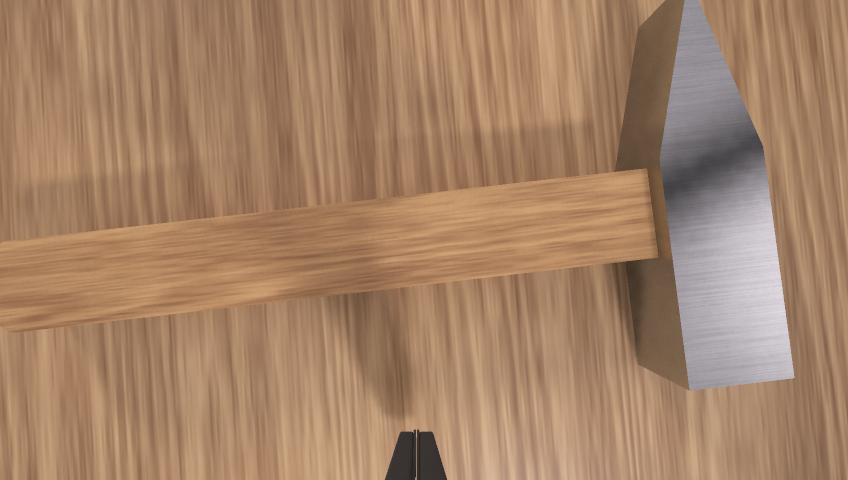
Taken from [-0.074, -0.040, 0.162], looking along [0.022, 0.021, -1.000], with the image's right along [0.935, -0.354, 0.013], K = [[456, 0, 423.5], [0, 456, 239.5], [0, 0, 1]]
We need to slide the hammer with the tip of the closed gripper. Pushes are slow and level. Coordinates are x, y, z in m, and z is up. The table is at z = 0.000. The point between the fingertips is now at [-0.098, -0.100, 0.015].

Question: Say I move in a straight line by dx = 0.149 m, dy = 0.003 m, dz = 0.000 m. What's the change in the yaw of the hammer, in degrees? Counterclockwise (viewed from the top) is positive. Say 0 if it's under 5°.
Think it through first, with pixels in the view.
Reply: The push goes from [416, 454] to [840, 279].
In the view, it goes mostly right.
The center of mass is at [653, 225].
The push's line passes below the center of mass.
Pushing right, below the center of mass, turns it counterclockwise.
Answer: 56
